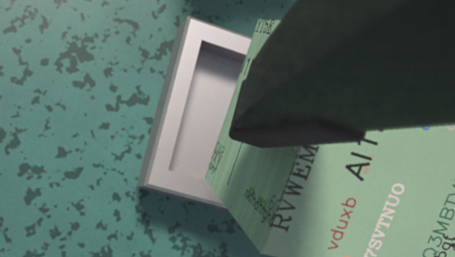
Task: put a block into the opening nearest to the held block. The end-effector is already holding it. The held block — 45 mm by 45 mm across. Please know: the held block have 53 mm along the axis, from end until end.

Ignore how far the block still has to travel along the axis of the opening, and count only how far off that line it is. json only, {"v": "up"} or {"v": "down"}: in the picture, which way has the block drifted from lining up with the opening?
{"v": "down"}
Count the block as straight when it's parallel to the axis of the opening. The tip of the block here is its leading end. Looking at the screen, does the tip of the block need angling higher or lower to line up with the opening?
Lower
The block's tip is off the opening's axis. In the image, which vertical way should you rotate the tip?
Down
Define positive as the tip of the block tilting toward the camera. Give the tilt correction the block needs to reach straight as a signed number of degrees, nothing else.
9
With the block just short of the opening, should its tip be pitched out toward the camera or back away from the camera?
Out toward the camera
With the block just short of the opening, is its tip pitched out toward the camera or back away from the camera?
Back away from the camera
